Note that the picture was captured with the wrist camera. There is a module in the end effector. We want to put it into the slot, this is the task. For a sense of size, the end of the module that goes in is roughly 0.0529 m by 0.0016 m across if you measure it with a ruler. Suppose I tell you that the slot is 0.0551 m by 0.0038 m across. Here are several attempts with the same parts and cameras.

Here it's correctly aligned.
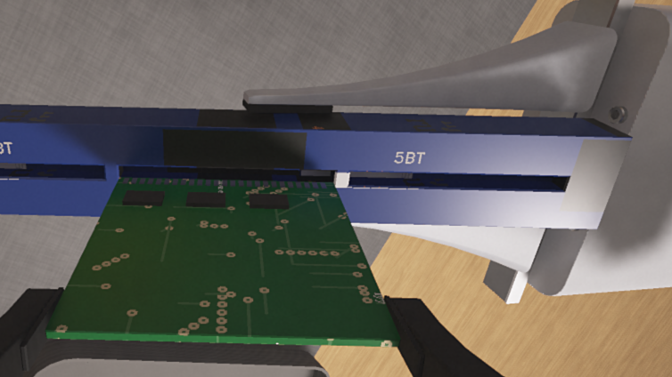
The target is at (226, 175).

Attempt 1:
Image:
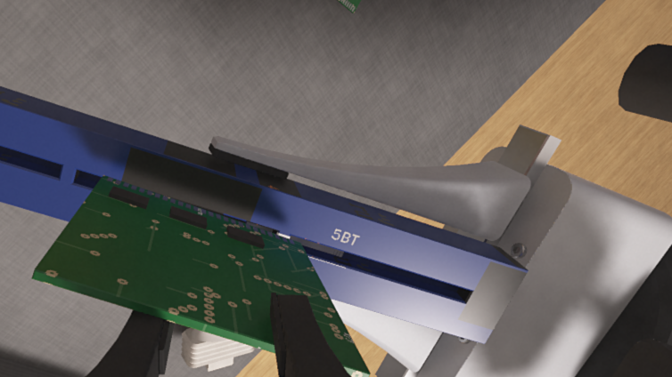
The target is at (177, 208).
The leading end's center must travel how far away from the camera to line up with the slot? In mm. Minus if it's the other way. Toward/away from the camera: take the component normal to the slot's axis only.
2
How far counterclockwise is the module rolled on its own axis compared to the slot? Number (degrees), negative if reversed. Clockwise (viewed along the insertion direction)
-2
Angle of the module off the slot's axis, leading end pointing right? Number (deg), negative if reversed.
-1
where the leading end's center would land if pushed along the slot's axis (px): (204, 205)
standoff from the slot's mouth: 5 mm

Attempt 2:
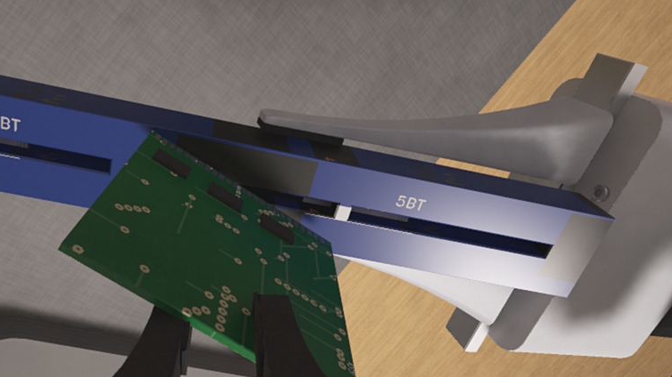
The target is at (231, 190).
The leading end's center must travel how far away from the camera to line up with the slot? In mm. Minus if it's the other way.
1
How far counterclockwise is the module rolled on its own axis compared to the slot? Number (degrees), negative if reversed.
-20
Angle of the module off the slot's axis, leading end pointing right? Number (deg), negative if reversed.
5
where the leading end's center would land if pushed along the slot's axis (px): (242, 186)
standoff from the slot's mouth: 3 mm

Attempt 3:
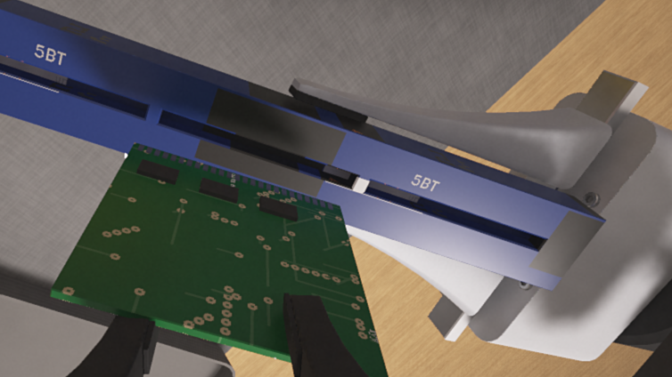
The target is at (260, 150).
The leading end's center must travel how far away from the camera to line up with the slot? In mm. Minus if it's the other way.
-2
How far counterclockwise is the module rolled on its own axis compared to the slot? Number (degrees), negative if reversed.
2
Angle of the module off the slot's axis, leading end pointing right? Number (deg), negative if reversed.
3
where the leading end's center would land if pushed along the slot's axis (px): (237, 158)
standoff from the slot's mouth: 12 mm

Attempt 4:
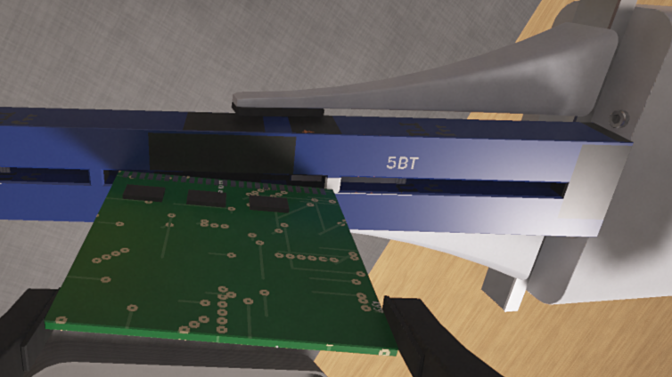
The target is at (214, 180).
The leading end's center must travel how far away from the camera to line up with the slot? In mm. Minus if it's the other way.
0
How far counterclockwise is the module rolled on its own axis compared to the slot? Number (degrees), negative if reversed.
-4
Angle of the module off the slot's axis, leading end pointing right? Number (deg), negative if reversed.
-1
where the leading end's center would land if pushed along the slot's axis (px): (226, 181)
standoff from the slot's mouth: 0 mm

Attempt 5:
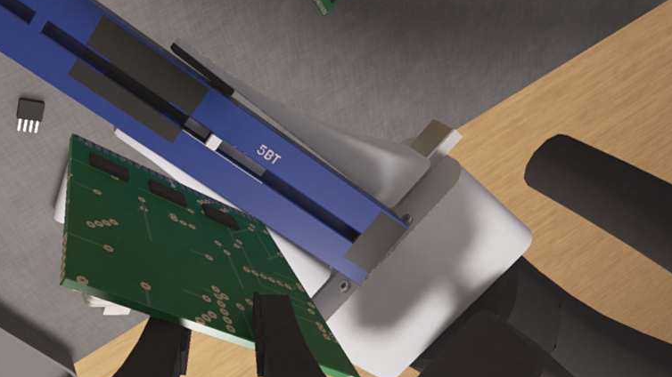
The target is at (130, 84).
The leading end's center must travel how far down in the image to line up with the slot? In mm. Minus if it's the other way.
-20
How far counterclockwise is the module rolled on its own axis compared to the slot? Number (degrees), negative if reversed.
5
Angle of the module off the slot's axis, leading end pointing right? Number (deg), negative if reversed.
-10
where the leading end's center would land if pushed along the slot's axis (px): (176, 150)
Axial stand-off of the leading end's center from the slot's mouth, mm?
Unclear when looking along the axis: probably 21 to 38 mm. A side view would help.

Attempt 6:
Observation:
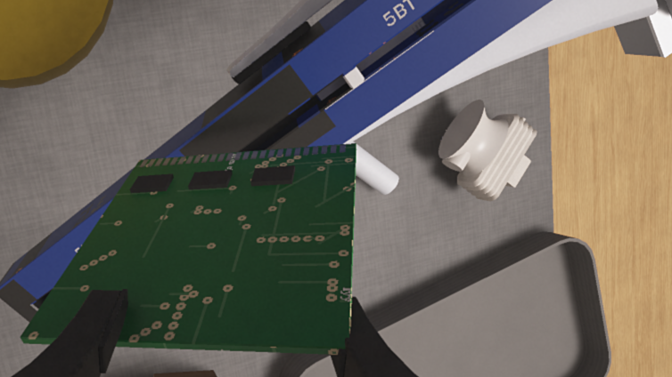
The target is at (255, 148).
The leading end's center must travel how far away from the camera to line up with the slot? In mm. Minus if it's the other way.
3
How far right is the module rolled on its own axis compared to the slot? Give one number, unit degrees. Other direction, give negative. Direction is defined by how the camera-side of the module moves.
29
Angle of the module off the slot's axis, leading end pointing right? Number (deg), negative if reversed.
10
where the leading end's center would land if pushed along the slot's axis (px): (242, 138)
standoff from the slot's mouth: 11 mm

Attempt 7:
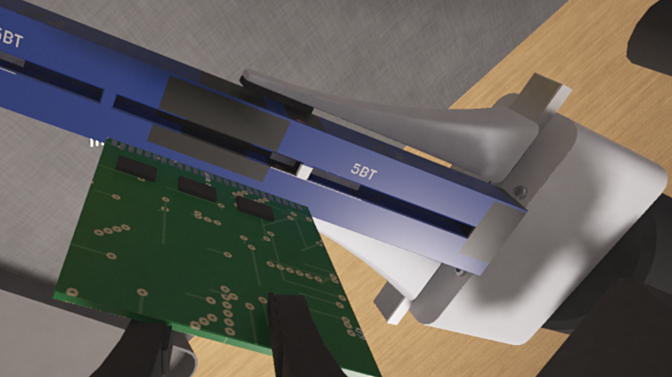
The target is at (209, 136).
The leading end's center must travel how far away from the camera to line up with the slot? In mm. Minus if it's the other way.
-3
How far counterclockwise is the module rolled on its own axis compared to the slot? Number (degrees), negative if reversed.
-1
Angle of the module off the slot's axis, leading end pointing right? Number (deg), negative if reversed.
-3
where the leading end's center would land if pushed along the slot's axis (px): (211, 145)
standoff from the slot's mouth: 21 mm
